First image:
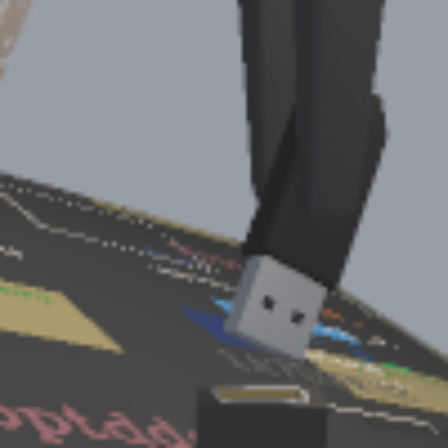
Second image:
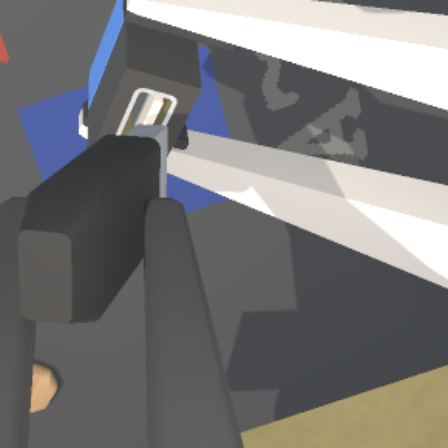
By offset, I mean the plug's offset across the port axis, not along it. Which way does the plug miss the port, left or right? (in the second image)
right
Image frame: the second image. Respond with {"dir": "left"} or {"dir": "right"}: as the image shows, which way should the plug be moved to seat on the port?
{"dir": "left"}
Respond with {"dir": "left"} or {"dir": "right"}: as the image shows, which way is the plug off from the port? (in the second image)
{"dir": "right"}
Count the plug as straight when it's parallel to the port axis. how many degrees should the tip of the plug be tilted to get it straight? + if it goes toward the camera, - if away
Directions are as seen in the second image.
+28°
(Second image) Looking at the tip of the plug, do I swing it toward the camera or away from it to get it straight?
Toward
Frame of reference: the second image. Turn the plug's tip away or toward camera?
toward
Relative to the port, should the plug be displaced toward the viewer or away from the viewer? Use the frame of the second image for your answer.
Toward the viewer
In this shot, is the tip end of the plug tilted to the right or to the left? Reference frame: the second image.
It's tilted to the right.
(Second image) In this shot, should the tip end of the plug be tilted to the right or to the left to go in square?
It should be tilted to the left.
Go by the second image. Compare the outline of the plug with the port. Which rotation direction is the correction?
Clockwise
